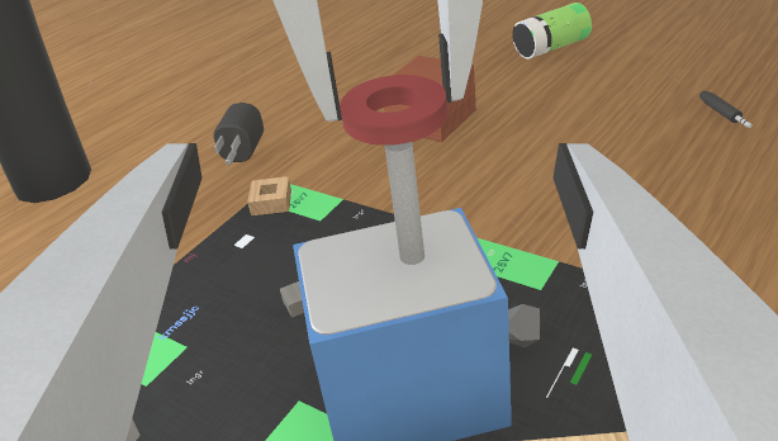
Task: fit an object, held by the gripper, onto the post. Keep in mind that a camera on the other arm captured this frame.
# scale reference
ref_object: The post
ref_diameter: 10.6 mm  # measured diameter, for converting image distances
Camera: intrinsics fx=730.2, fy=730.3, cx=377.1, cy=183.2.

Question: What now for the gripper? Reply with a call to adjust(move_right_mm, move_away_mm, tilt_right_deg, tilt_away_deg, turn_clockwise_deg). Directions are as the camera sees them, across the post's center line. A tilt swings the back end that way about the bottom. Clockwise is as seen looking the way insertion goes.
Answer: adjust(0.1, -1.4, 0, 0, 0)
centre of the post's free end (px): [398, 144]
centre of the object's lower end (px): [394, 117]
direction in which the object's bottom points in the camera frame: [0.12, 0.82, 0.56]
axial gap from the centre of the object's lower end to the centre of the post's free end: 11 mm
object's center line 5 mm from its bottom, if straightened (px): [393, 106]
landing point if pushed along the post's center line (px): [398, 142]
